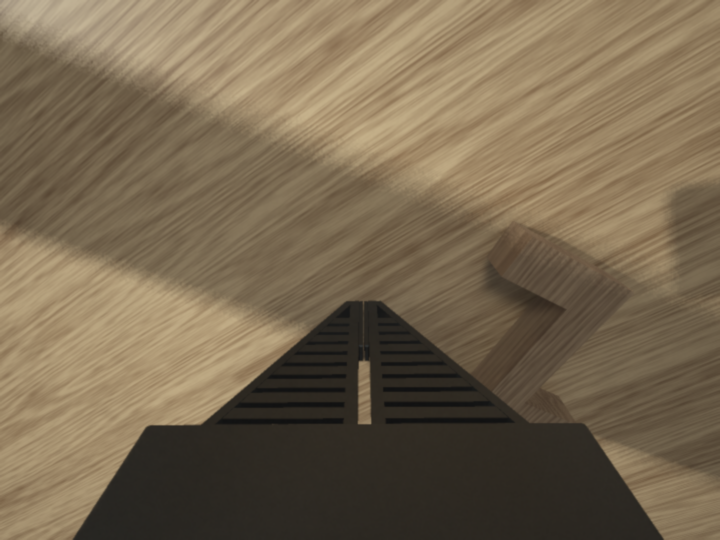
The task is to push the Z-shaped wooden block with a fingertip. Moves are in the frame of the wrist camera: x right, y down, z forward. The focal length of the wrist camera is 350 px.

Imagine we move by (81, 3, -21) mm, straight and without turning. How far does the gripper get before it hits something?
All the way

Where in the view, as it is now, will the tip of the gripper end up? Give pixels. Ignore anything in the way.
(627, 324)

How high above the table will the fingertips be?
31 mm
